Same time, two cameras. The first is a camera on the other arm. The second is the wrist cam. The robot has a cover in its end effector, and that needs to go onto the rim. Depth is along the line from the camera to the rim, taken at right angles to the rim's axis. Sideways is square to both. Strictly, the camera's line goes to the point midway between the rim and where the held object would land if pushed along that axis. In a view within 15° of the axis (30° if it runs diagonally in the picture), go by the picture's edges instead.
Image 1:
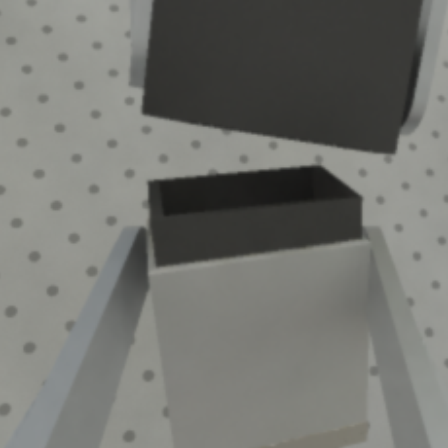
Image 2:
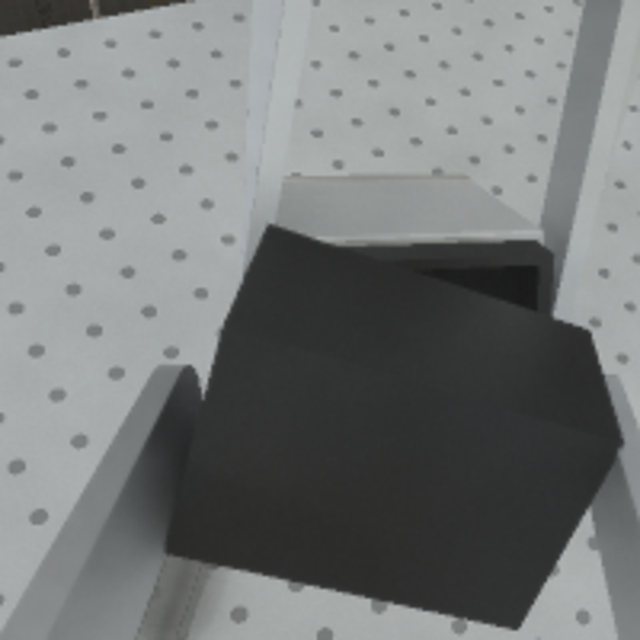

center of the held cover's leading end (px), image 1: (275, 137)
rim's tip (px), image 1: (248, 187)
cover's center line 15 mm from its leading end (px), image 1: (285, 68)
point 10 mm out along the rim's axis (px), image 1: (245, 144)
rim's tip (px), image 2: (427, 345)
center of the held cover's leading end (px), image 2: (399, 374)
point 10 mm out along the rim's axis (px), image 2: (441, 367)
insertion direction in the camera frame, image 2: [-0.32, -0.38, 0.87]
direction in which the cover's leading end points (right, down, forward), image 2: [-0.09, -0.53, 0.84]
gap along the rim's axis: 11.0 mm
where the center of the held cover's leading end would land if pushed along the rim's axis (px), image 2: (386, 349)
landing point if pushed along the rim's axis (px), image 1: (277, 184)

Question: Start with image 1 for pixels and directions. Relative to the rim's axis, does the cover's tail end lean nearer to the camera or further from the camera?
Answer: further

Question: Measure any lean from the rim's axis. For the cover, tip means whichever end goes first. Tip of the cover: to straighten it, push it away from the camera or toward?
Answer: Away

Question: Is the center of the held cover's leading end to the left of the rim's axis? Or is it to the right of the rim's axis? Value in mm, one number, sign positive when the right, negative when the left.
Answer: 6.6

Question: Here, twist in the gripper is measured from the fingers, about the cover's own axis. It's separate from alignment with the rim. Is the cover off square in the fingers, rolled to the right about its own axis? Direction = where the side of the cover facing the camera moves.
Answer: no

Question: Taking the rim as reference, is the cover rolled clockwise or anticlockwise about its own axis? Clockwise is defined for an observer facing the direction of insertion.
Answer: clockwise

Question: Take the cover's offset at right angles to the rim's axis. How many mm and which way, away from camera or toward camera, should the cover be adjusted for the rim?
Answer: 1.6 mm toward the camera.

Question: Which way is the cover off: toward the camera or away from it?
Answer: Away from the camera, 1.6 mm.
